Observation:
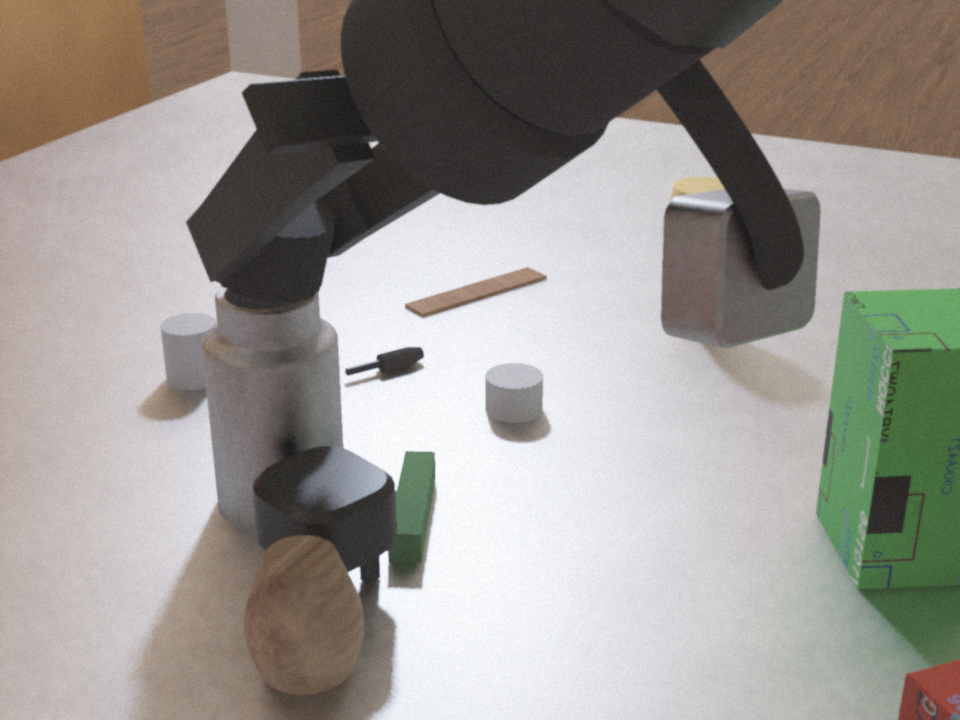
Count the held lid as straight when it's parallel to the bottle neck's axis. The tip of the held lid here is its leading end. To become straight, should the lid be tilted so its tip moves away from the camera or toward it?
It should be tilted so its tip moves toward the camera.

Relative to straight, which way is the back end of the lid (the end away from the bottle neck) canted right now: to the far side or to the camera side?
Camera side

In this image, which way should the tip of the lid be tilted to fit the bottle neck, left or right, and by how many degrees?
Right, 13 degrees

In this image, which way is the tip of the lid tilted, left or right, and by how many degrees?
Left, 13 degrees

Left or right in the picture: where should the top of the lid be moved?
Left
